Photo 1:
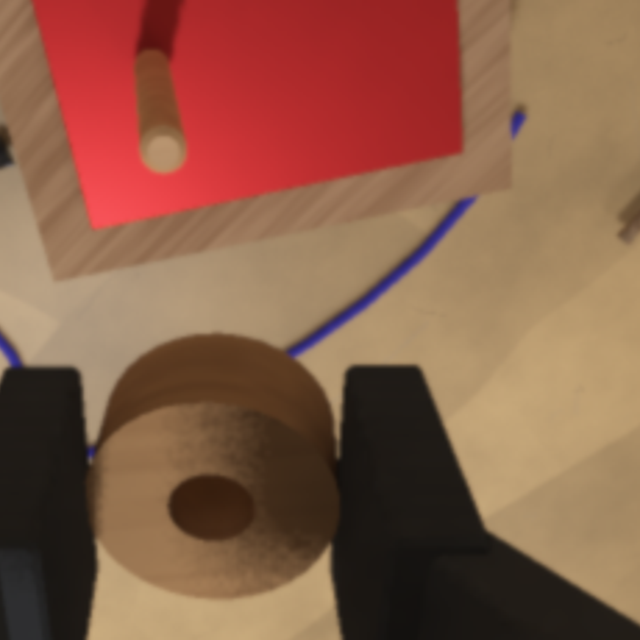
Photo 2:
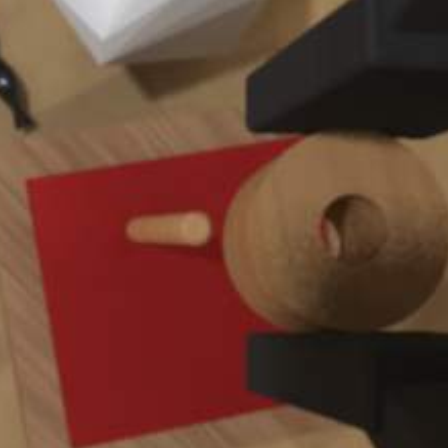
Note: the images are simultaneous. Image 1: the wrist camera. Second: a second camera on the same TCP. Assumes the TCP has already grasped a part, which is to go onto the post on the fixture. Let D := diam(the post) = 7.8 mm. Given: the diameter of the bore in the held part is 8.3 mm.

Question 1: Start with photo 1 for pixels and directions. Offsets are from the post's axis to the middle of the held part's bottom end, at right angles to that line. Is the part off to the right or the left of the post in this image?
The right
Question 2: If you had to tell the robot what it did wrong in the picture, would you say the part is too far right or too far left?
I'd say it's too far right.
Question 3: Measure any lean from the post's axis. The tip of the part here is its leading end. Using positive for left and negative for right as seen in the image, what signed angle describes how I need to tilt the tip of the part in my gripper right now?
9.2°
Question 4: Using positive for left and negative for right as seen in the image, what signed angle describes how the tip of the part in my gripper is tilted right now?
-9.2°
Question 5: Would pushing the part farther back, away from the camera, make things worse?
Yes
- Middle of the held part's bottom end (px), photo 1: [219, 432]
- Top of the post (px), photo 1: [163, 152]
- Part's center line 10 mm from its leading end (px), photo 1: [213, 492]
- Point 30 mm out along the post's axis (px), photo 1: [172, 215]
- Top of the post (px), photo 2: [198, 228]
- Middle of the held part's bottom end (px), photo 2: [310, 243]
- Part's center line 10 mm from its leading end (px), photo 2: [344, 232]
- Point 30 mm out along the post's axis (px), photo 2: [245, 227]
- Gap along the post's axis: 73.4 mm
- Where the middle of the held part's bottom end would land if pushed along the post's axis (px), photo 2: [165, 239]
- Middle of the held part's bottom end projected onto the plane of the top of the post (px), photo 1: [180, 199]
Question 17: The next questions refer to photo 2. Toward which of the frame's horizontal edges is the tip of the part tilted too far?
Toward the bottom edge
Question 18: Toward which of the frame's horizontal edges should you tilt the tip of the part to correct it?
Toward the top edge
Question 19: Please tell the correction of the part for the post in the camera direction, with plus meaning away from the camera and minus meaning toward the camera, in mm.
+8.0 mm
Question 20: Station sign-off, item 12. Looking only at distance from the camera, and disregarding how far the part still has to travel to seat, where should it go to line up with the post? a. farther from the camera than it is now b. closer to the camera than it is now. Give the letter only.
a
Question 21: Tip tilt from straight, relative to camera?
3.1° away from the camera.
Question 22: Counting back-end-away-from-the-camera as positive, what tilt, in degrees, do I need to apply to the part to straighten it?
3.1 degrees
